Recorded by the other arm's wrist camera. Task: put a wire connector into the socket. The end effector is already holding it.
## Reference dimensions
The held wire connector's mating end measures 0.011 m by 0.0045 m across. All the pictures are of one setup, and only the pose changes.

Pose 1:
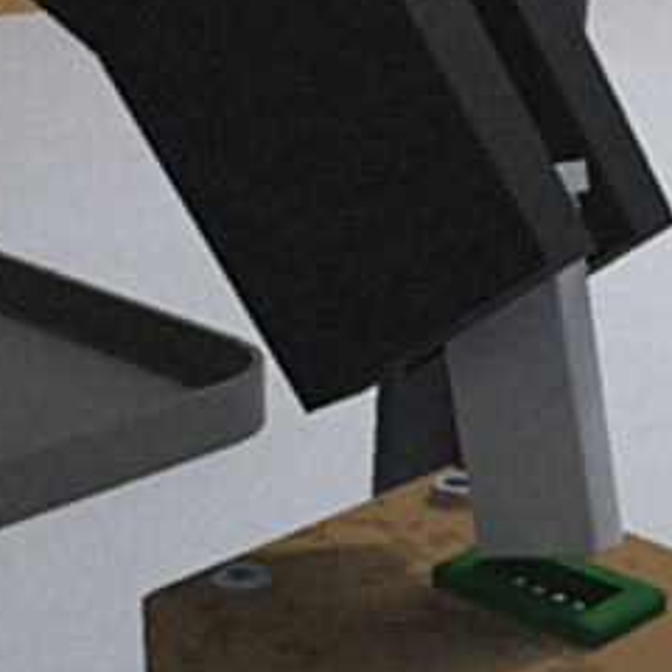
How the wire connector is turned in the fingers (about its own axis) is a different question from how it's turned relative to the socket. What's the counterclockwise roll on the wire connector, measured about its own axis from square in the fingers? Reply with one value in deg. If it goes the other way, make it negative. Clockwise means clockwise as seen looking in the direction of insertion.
-8
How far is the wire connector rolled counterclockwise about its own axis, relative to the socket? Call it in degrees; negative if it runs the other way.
6
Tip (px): [551, 552]
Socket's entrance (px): [549, 576]

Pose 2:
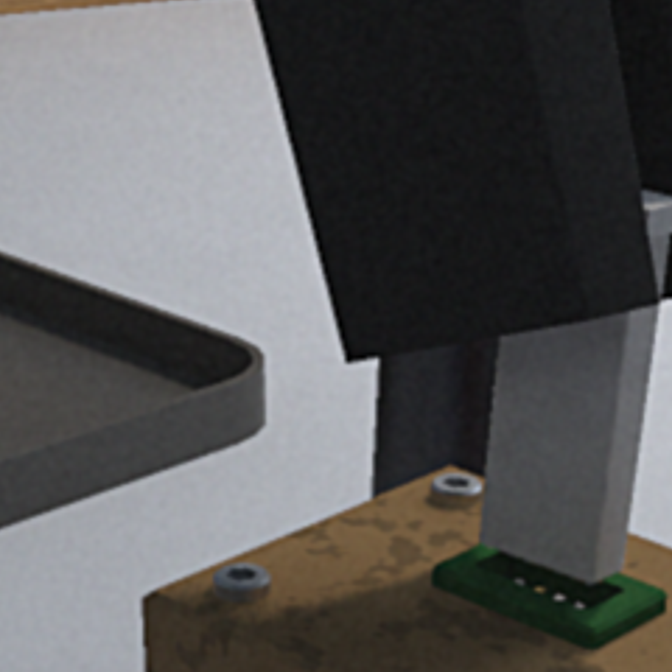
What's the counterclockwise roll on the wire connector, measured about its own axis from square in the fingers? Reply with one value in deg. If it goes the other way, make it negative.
3
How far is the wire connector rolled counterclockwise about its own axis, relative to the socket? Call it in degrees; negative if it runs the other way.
3
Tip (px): [549, 558]
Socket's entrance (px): [549, 576]

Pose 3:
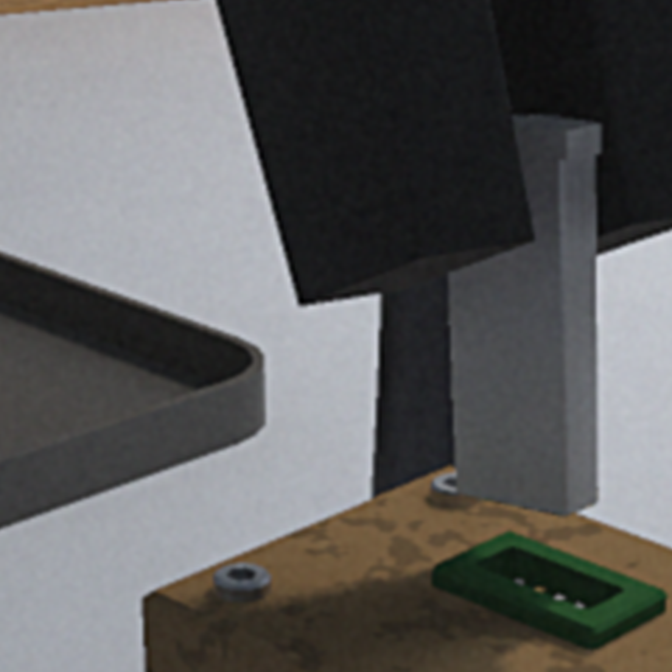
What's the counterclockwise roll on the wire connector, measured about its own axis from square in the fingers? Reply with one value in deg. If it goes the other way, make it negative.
22
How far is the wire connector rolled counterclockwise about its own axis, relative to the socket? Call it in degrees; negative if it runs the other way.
1
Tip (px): [526, 499]
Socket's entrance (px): [549, 576]

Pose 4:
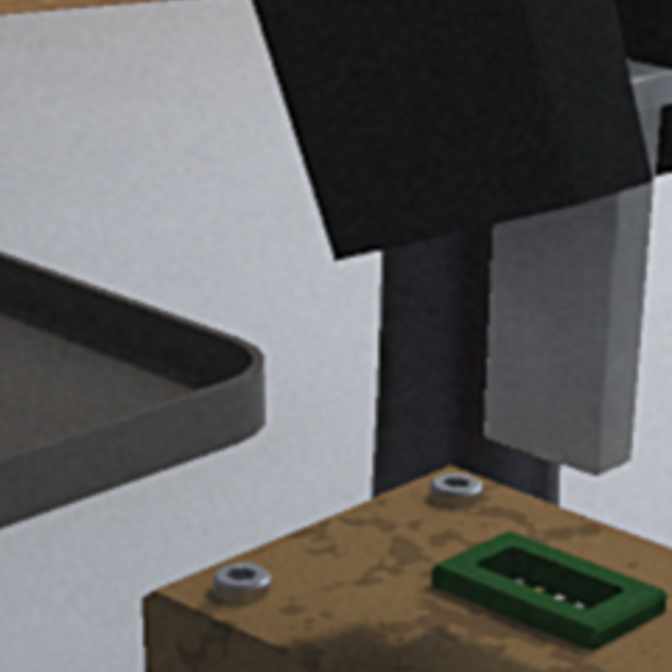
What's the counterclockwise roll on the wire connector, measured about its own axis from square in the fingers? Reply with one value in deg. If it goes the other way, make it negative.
0
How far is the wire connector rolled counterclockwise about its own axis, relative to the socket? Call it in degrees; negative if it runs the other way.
0
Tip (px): [557, 450]
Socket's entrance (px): [549, 576]
